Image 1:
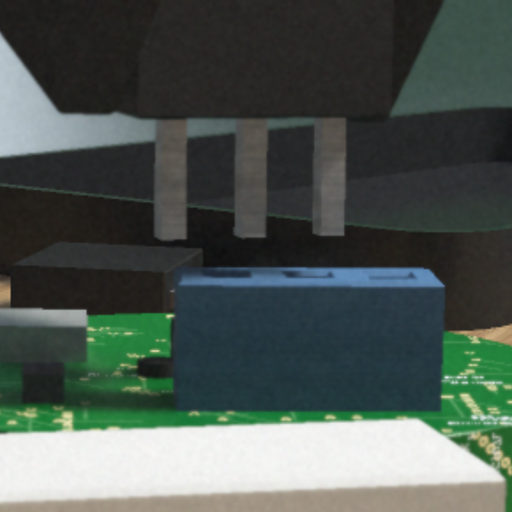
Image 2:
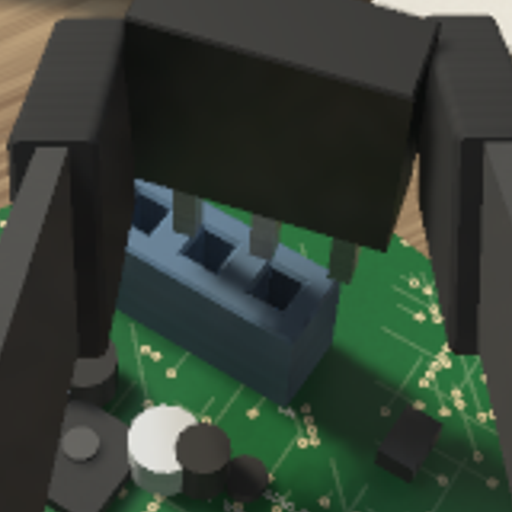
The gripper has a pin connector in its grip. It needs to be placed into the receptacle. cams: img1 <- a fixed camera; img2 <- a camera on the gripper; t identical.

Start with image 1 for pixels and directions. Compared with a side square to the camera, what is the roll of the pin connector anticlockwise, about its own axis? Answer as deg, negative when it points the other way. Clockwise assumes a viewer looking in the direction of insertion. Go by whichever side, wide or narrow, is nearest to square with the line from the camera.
18
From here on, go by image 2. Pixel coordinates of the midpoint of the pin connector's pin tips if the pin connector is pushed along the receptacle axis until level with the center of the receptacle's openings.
(262, 270)
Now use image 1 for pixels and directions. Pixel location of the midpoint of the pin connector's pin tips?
(249, 236)
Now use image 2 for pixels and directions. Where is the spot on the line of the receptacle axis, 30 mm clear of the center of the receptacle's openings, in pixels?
(219, 53)
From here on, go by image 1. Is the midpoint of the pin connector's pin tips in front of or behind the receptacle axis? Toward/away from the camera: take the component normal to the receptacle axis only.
In front
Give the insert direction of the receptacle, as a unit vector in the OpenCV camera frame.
[-0.02, 0.98, 0.20]
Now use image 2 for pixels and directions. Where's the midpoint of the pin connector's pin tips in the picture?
(264, 248)
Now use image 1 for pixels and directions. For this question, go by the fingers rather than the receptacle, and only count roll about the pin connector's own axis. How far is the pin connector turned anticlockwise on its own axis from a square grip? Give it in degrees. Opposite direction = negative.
-18
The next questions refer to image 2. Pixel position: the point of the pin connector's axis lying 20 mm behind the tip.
(274, 123)
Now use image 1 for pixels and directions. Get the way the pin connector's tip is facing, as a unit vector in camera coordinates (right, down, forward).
[-0.02, 0.98, 0.19]
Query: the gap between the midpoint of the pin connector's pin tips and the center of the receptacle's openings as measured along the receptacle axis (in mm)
3.8
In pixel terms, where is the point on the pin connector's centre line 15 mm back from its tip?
(252, 79)
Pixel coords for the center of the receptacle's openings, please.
(307, 274)
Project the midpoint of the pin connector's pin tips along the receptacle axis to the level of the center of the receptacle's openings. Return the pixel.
(249, 275)
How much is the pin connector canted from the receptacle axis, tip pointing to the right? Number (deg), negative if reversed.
0
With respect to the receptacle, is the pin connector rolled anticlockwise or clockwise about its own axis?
Anticlockwise
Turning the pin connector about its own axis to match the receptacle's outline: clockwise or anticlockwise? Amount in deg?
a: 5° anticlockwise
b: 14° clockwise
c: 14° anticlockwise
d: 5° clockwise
b
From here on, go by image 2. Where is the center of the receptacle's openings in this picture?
(210, 248)
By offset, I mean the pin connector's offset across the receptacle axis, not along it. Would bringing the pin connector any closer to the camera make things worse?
Yes
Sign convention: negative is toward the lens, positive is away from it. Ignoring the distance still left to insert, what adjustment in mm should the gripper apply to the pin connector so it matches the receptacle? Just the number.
2.2
